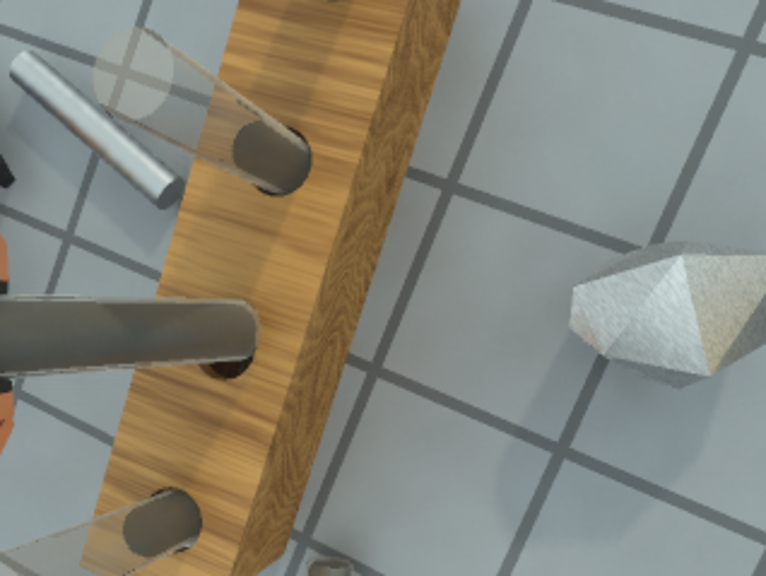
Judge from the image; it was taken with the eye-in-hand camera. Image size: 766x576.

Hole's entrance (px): (223, 346)
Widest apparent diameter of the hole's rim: 68 px
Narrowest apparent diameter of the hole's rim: 62 px
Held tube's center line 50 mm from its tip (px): (41, 335)
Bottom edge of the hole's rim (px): (223, 380)
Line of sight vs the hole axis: 23.0°
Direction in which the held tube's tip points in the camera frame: [0.54, -0.06, 0.84]
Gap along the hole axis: 2 mm
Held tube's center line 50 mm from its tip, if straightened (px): (104, 325)
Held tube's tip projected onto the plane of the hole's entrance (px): (242, 329)
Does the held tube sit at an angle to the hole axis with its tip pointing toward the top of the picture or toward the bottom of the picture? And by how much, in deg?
Up, 1.6°
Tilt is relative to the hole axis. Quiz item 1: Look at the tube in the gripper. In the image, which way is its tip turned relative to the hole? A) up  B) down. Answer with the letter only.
A
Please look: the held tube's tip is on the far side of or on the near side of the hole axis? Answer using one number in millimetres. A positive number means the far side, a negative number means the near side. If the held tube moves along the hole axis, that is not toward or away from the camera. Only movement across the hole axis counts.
-4
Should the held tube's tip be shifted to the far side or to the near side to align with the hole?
Far side
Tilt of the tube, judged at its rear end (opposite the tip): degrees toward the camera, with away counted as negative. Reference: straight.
-13.0°
